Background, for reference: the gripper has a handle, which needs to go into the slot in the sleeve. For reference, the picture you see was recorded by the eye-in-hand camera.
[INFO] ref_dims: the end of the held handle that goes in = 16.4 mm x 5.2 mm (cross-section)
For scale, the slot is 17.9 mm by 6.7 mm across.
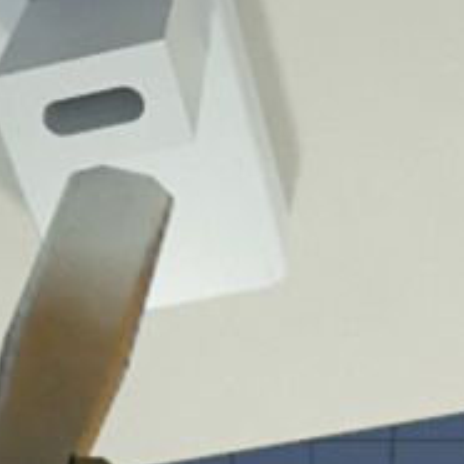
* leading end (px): (126, 178)
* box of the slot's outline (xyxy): [42, 86, 144, 136]
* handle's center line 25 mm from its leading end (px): (90, 282)
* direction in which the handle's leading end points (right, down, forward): [0.12, -0.64, 0.76]
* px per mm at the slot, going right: 6.0
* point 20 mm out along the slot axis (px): (76, 165)
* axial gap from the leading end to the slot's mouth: 26.3 mm
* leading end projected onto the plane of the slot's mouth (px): (143, 105)

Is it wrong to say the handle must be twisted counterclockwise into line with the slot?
No

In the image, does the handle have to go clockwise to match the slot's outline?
No.

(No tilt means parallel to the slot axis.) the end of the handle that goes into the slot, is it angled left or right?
right

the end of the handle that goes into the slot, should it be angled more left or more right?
left

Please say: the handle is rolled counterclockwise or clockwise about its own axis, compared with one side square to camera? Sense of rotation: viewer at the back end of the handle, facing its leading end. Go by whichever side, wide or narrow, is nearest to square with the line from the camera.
counterclockwise

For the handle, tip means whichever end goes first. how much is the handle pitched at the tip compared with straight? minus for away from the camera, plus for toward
+8°

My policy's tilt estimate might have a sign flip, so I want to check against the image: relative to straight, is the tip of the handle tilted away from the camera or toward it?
The tip is tilted toward the camera.

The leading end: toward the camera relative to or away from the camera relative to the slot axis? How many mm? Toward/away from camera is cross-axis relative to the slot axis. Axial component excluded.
3.7 mm toward

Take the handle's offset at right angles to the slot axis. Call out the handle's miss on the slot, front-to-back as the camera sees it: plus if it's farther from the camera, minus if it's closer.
-3.7 mm
